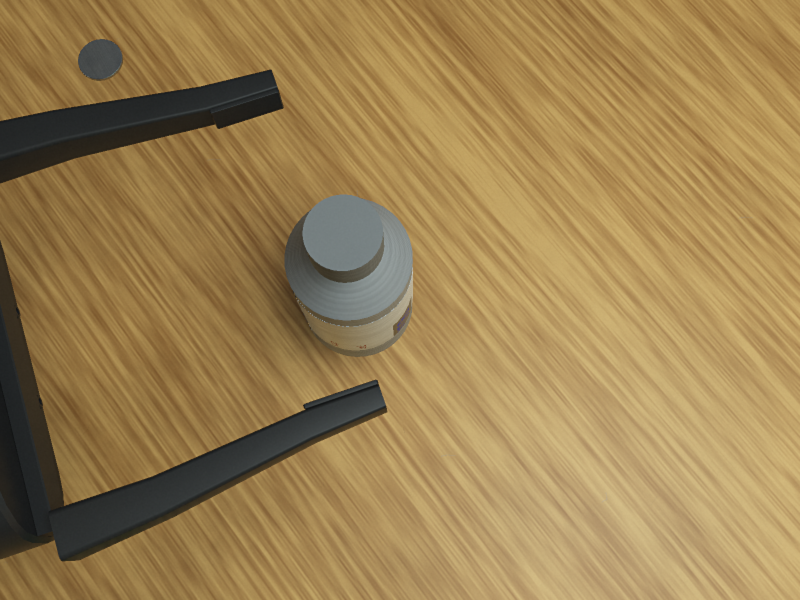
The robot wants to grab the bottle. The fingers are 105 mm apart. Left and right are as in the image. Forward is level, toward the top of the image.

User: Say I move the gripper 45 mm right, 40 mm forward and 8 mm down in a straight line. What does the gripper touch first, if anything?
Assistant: Nothing
